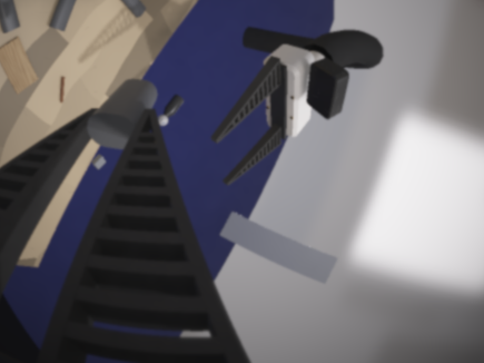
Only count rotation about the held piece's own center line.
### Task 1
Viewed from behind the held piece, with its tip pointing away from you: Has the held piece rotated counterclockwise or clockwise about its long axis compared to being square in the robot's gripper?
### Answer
Clockwise
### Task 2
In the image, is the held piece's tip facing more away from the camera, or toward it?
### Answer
Away
